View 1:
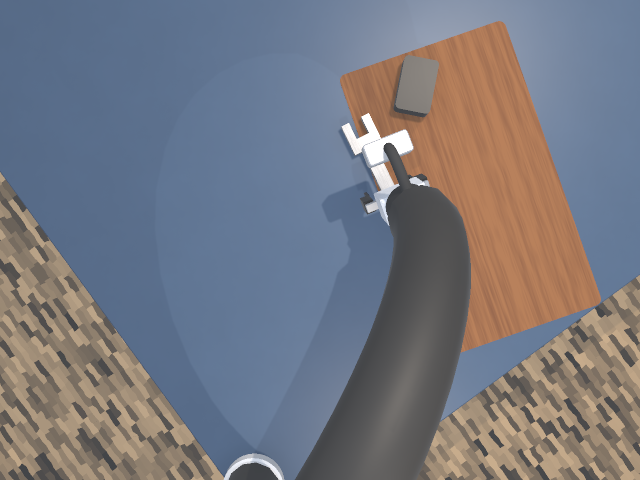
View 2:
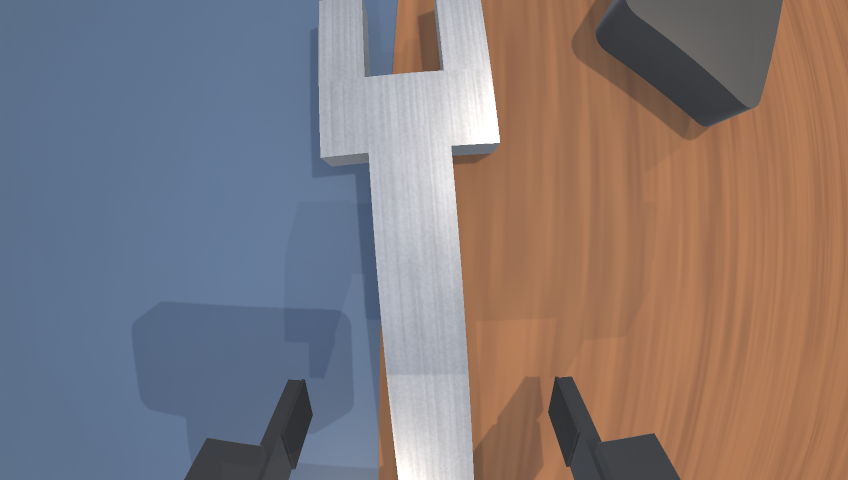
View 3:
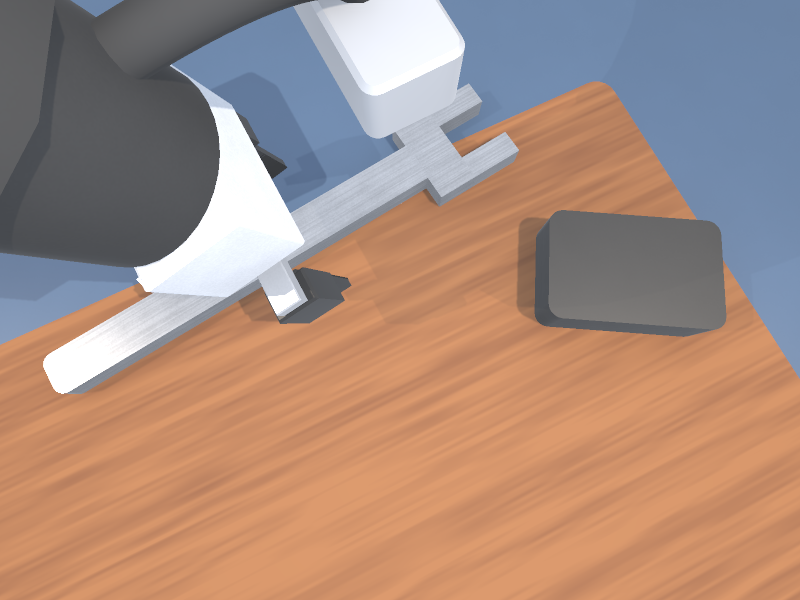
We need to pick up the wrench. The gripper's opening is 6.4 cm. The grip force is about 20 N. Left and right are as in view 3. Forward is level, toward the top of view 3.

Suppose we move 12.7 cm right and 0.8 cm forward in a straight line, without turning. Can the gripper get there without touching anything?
No.
